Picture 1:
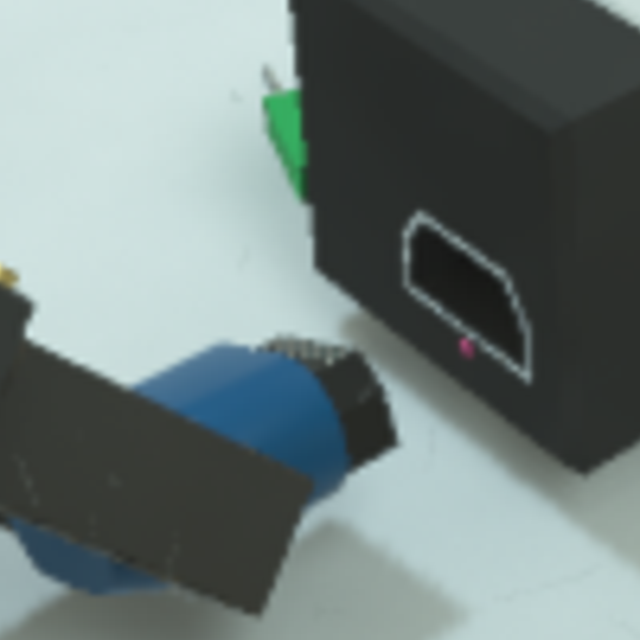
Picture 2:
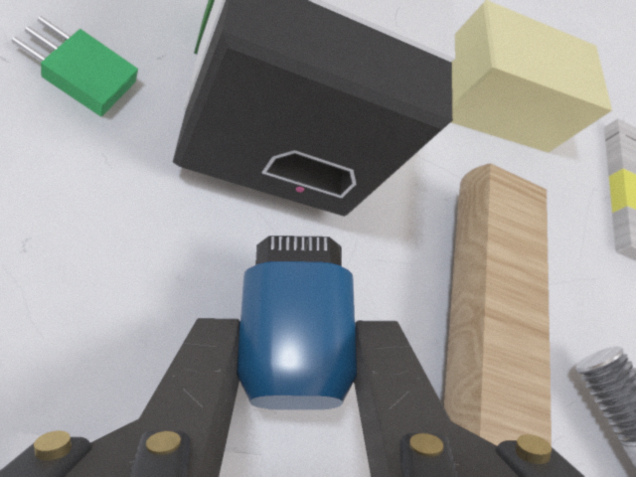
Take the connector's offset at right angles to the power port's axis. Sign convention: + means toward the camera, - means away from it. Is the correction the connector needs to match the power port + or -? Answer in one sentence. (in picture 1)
The correction is +.

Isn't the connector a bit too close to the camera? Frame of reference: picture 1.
No

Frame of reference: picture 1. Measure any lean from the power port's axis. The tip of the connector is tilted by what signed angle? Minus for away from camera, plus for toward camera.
-6°

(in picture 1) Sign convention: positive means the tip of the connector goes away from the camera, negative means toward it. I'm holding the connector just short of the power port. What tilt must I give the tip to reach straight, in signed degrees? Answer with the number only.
-6

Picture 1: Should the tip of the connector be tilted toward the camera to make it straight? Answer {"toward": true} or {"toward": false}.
{"toward": true}

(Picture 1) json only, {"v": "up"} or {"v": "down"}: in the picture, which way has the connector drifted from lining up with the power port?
{"v": "down"}

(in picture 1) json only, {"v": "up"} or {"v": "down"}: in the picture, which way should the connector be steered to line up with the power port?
{"v": "up"}

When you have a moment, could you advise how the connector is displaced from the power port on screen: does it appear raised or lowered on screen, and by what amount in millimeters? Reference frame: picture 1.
Lowered, 3 mm

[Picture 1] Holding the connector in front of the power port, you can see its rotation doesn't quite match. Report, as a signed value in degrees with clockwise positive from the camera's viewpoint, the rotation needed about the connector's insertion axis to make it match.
+22 degrees
